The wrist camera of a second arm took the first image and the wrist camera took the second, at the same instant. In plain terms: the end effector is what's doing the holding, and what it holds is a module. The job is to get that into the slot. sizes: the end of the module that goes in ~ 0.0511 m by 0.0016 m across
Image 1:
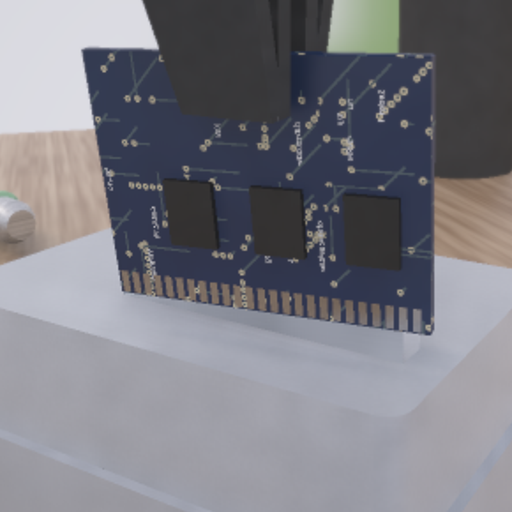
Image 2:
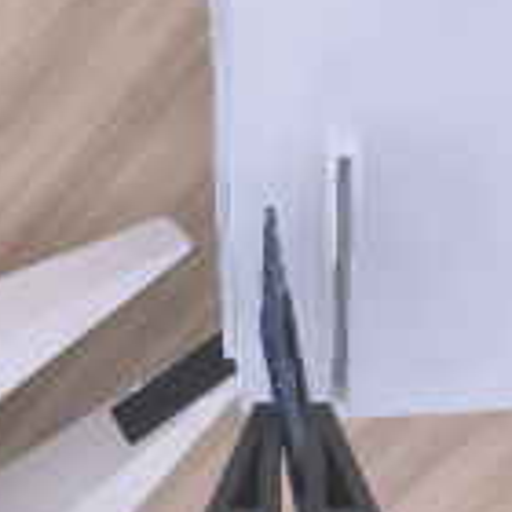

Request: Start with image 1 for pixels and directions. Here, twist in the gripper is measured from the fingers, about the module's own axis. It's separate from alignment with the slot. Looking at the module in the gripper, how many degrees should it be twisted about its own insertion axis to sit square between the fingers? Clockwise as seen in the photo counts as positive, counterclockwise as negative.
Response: 9°
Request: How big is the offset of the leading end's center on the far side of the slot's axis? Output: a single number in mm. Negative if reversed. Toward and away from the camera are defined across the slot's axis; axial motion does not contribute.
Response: -12.0
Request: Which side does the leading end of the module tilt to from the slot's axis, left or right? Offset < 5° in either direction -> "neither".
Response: neither
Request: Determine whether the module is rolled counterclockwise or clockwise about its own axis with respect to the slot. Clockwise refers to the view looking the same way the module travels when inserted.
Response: counterclockwise
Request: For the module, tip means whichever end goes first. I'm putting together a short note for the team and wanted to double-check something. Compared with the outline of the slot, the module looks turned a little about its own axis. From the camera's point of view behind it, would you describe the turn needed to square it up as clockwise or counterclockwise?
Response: Clockwise
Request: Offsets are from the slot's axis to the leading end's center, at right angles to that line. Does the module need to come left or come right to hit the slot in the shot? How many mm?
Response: Left, 1.2 mm
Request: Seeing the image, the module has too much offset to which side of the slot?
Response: The right
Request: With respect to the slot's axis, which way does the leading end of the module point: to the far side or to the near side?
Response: far side
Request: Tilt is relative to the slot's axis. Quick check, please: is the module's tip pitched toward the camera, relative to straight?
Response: No
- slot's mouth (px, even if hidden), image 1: (259, 286)
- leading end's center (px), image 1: (267, 310)
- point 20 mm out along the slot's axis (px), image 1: (255, 166)
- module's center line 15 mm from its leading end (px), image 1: (259, 217)
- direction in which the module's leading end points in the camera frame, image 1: [0.05, 0.91, 0.41]
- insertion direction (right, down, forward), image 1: [0.00, 0.94, 0.33]
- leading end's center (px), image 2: (292, 328)
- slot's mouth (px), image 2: (342, 286)
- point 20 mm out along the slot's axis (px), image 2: (358, 351)
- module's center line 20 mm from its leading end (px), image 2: (292, 395)
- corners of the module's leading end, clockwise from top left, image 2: (265, 210), (274, 208), (316, 434), (308, 435)
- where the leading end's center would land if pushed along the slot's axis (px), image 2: (292, 326)
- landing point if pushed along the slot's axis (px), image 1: (268, 313)
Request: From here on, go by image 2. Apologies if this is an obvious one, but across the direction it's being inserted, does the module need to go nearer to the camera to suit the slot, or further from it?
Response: nearer
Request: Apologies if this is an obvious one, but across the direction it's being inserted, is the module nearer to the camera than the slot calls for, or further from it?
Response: further
